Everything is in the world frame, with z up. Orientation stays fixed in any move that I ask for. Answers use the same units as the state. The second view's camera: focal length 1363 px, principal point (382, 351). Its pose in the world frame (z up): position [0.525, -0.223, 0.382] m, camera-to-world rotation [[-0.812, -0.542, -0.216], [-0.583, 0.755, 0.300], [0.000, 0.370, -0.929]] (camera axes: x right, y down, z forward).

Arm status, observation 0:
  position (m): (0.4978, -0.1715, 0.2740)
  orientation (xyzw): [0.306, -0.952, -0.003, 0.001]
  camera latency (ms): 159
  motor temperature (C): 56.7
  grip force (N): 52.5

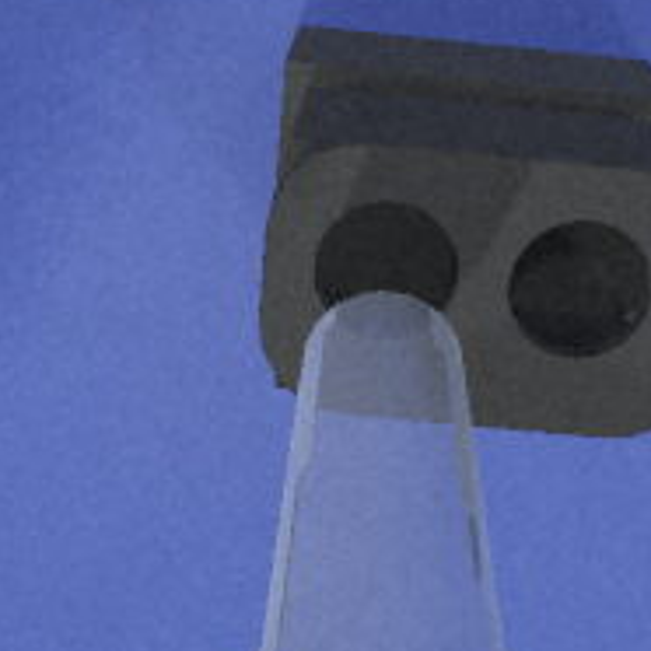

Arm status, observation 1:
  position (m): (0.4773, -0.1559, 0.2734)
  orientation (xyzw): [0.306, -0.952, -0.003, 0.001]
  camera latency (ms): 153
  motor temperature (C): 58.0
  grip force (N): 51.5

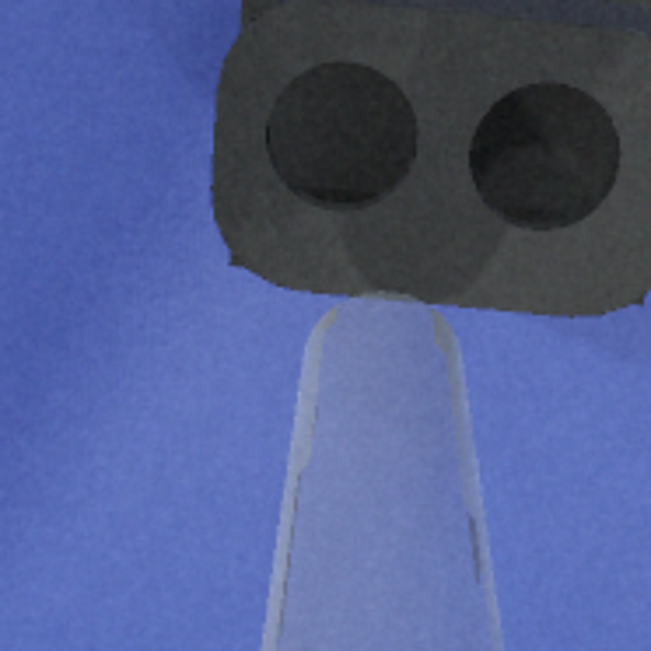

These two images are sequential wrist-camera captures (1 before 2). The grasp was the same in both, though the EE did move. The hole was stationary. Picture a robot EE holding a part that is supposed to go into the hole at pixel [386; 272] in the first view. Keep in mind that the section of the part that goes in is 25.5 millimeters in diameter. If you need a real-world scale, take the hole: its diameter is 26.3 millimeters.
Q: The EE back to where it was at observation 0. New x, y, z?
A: (0.4978, -0.1715, 0.2740)

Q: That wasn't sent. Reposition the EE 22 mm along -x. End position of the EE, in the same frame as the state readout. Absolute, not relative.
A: (0.4553, -0.1559, 0.2734)
